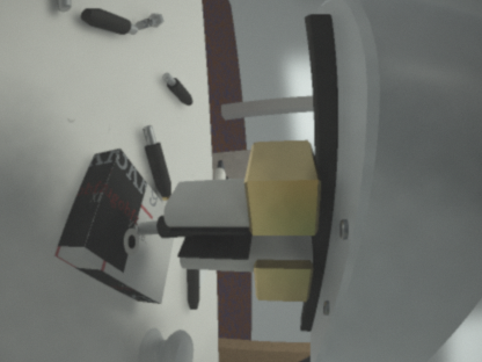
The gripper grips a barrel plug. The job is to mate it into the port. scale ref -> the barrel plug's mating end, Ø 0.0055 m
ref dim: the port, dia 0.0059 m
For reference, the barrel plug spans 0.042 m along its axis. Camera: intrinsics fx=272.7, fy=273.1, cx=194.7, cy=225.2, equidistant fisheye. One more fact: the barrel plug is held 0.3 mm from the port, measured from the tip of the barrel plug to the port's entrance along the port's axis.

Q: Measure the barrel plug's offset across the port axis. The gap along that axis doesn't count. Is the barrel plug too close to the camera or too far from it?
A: Too far

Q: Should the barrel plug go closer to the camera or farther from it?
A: Closer

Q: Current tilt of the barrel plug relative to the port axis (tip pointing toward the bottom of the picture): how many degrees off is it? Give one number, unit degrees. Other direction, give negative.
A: 3.1

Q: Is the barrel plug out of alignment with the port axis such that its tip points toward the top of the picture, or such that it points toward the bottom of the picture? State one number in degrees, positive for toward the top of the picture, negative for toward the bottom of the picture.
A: -3.1
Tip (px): (140, 229)
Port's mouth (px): (131, 241)
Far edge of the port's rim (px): (135, 241)
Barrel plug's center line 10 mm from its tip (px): (160, 227)
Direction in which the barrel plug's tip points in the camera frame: [-0.91, 0.08, 0.40]
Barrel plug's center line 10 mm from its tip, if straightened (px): (161, 228)
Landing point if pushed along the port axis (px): (139, 229)
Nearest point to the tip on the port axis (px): (132, 241)
